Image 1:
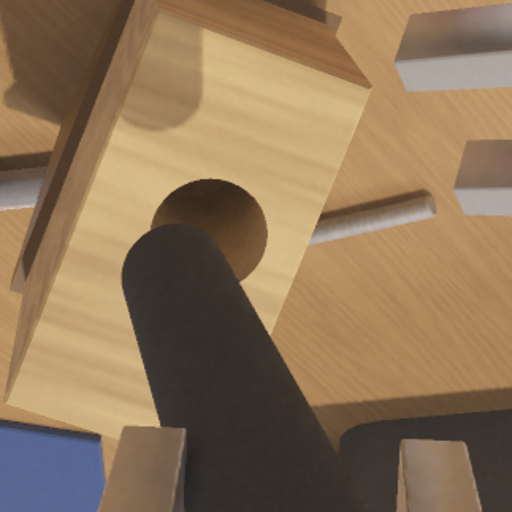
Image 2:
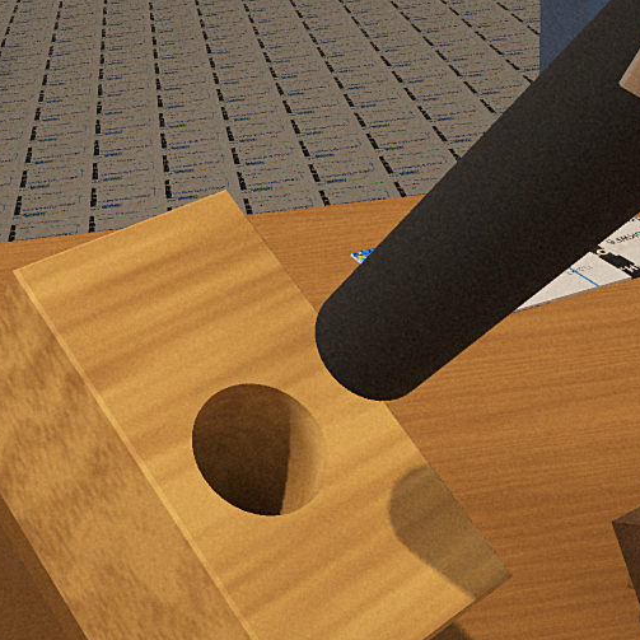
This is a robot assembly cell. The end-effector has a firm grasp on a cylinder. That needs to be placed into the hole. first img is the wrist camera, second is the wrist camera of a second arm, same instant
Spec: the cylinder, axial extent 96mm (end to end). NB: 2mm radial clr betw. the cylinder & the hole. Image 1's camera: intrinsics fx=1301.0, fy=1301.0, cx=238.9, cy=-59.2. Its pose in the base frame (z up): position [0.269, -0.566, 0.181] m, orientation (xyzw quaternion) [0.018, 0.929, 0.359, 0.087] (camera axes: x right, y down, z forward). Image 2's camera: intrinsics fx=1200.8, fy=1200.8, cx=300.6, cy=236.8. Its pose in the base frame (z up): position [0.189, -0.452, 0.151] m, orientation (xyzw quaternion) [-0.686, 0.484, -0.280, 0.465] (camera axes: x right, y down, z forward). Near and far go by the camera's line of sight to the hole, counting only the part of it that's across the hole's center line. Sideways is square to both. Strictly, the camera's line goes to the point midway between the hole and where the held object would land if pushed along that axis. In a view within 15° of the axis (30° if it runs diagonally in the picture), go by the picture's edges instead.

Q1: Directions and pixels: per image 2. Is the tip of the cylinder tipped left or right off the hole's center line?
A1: Left

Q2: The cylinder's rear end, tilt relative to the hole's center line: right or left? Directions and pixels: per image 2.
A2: Right

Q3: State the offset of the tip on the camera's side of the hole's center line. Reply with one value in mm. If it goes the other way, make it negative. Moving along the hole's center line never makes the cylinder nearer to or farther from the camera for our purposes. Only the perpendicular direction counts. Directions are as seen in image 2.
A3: -6.6

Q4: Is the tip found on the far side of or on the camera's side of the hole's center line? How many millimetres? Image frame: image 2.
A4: 6.6 mm to the far side

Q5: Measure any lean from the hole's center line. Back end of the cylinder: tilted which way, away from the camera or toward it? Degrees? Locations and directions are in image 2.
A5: Toward the camera, 5°

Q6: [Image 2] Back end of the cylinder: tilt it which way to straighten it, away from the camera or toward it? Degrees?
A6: Away from the camera, 5°
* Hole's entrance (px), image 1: (208,235)
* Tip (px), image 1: (174,275)
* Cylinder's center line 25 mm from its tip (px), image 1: (199,336)
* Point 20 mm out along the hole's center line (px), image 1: (217,285)
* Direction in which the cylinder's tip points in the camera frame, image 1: [-0.18, -0.05, 0.98]
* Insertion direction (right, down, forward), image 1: [-0.09, -0.14, 0.99]
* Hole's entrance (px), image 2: (261,447)
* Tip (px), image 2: (372,342)
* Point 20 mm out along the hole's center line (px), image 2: (314,375)
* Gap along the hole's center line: 23.7 mm
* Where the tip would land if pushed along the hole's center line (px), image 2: (304,428)
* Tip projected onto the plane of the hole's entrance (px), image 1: (168,217)
